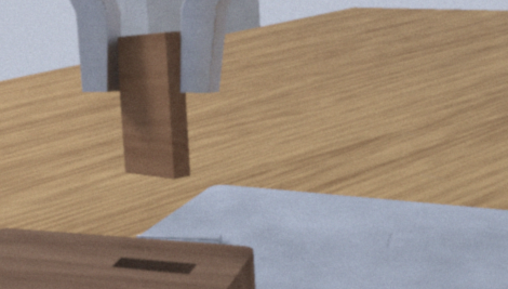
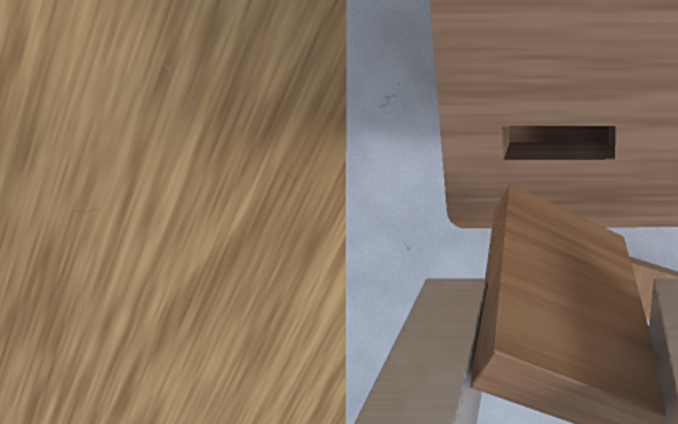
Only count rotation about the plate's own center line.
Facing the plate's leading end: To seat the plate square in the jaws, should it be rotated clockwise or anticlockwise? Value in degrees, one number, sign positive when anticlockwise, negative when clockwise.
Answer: -29
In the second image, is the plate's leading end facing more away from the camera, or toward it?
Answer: Away
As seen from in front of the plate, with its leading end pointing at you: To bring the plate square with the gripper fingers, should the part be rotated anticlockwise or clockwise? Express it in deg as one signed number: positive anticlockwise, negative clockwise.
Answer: -29
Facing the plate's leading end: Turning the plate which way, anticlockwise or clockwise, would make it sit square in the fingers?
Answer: Clockwise
